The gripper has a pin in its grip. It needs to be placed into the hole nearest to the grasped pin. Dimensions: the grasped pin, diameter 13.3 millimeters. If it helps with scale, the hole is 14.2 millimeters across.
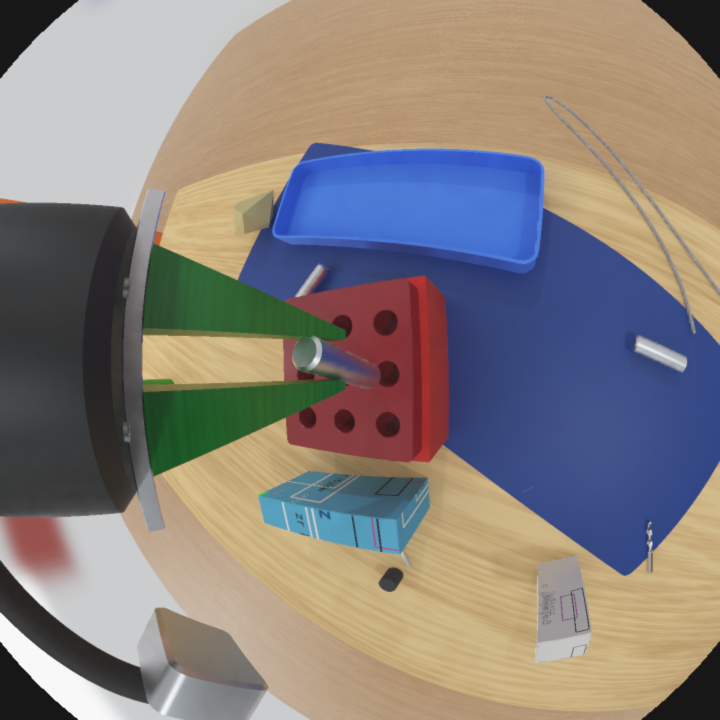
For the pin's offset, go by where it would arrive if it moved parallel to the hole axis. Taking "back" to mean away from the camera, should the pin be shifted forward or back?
forward
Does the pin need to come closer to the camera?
Yes.
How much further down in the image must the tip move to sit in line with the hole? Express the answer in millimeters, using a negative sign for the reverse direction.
-0.1
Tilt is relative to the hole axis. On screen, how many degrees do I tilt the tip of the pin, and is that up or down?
11.7°, up
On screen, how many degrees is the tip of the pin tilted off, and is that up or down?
11.7°, down
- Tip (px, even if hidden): (369, 376)
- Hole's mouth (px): (386, 374)
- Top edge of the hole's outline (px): (385, 360)
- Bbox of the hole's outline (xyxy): [374, 360, 398, 387]
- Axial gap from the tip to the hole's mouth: 11.1 mm
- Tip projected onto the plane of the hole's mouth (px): (378, 375)
